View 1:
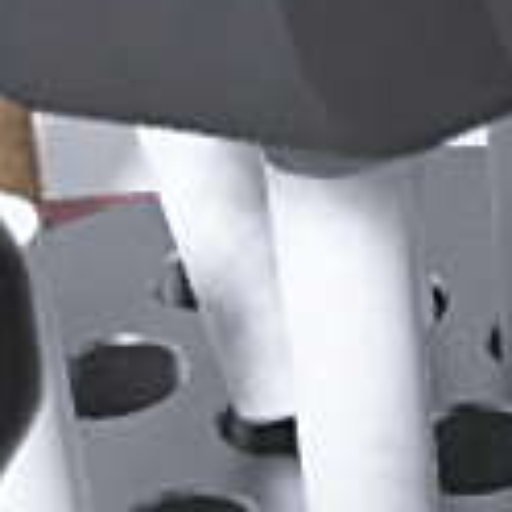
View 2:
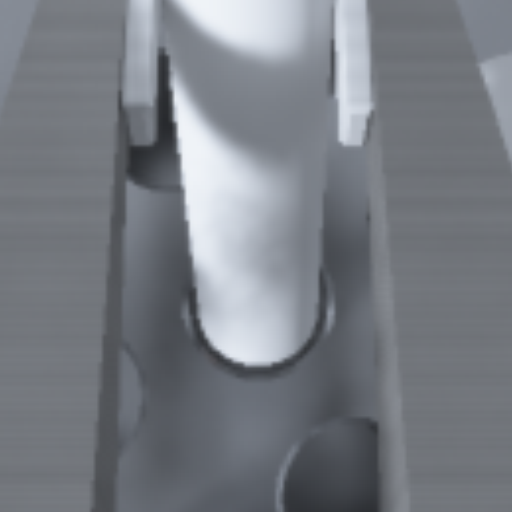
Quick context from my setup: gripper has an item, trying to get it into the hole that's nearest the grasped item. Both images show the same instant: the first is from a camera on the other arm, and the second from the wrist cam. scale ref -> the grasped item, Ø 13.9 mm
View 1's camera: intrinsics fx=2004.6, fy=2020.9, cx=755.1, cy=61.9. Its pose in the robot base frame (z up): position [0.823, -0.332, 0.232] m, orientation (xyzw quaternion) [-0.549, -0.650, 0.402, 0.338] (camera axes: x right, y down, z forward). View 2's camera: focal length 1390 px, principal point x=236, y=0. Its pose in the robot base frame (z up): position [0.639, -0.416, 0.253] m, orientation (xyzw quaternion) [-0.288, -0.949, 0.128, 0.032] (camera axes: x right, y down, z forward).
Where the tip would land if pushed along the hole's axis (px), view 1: x=296, y=414
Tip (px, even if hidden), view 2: x=258, y=311
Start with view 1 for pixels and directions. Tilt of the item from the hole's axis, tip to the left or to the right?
Right
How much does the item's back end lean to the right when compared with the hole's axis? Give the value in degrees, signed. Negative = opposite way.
-11
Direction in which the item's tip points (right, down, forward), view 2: [0.03, 0.59, 0.81]
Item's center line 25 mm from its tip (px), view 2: x=255, y=212
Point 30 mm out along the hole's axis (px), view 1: x=263, y=198
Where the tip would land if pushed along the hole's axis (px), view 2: x=258, y=312
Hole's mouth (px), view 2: x=258, y=301
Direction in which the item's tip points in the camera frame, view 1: [0.27, 0.94, 0.21]
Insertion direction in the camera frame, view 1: [0.00, 0.89, 0.45]
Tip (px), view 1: x=294, y=398
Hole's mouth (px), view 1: x=290, y=410
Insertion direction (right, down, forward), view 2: [0.01, 0.26, 0.97]
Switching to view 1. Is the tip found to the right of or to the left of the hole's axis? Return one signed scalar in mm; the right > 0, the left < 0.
0.6
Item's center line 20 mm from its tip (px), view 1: x=241, y=246
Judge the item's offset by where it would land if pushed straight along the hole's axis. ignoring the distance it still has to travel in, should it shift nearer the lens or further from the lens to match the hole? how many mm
further from the lens, 1.1 mm
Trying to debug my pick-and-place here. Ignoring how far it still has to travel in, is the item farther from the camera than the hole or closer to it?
Closer
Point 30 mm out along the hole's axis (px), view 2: x=259, y=286
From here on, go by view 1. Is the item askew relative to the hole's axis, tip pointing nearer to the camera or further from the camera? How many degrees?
18 deg nearer
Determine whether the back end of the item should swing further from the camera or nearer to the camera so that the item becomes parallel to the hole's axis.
Nearer
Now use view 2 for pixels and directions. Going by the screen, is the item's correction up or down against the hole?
The correction is up on the screen.
